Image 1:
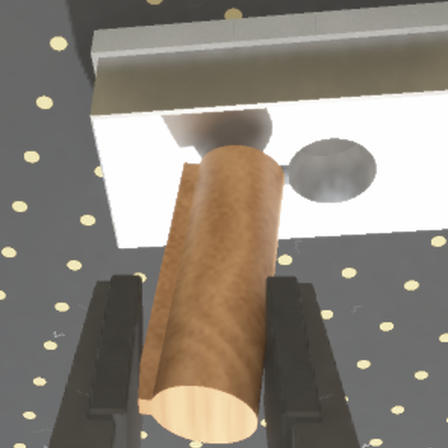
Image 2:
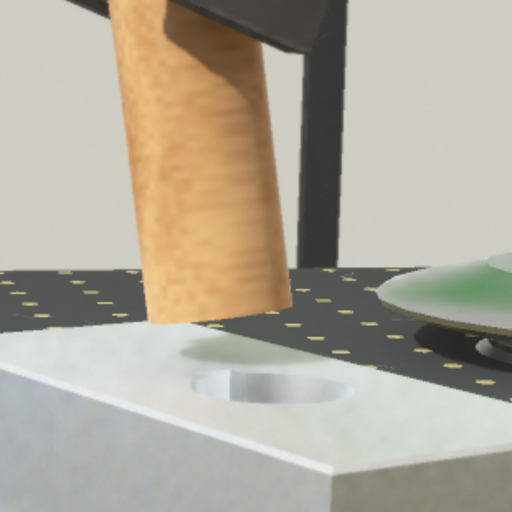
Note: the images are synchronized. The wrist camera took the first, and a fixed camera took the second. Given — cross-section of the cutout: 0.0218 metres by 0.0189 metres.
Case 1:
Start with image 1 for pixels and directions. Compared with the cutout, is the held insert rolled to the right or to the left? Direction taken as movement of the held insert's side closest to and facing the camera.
right
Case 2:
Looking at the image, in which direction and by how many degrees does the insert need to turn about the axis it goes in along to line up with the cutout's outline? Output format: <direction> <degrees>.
counterclockwise 6
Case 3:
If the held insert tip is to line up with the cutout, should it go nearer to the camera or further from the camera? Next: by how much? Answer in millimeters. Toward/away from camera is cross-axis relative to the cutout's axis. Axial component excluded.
further, 6.3 mm
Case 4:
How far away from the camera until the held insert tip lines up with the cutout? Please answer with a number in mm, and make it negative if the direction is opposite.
6.3
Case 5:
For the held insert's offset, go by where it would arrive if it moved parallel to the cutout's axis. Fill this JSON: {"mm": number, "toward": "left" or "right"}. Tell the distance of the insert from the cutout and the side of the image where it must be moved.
{"mm": 18.7, "toward": "right"}
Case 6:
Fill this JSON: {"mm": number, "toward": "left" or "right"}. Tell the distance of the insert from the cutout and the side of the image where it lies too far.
{"mm": 18.7, "toward": "left"}
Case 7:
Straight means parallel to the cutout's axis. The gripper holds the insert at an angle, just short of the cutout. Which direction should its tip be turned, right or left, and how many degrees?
Left, 9 degrees
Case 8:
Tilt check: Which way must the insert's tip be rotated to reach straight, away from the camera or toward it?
The tip must be rotated 4° away from the camera.
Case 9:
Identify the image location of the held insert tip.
[240, 175]
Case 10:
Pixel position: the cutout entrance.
[331, 171]
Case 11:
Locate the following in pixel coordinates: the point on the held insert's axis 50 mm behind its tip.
[206, 398]
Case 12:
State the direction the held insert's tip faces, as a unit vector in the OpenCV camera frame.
[0.17, -0.65, 0.74]
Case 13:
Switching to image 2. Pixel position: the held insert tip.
[220, 314]
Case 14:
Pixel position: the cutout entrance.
[272, 388]
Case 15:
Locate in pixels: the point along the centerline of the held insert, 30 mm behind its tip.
[190, 69]
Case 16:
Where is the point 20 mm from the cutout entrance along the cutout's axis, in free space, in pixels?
[277, 214]
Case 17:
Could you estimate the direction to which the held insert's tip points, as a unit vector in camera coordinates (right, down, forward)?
[0.12, 0.98, 0.12]
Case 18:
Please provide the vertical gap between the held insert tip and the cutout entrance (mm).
5.6 mm
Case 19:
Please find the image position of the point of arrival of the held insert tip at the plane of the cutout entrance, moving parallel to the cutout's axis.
[219, 358]
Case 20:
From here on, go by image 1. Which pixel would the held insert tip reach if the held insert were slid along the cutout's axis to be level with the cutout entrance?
[240, 157]
